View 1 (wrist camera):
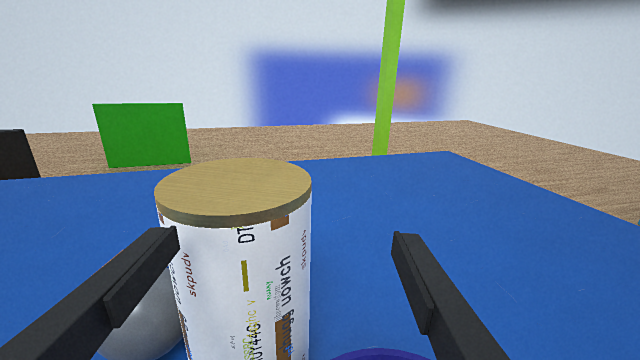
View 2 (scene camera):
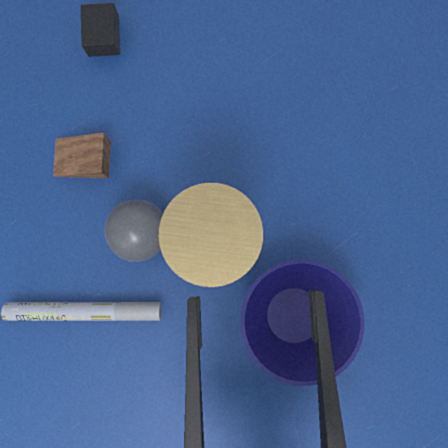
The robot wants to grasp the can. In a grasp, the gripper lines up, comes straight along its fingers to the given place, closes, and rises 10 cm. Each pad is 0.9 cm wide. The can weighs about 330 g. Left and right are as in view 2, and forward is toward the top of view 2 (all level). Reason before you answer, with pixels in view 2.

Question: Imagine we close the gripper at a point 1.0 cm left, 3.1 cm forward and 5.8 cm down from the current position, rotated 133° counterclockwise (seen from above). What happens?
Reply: Open fingertips: (204, 217) and (267, 279)
Their height above the table: 5.9 cm
Way in: a finger hits the can at (220, 198).
Answer: A finger hits the can on the way in.
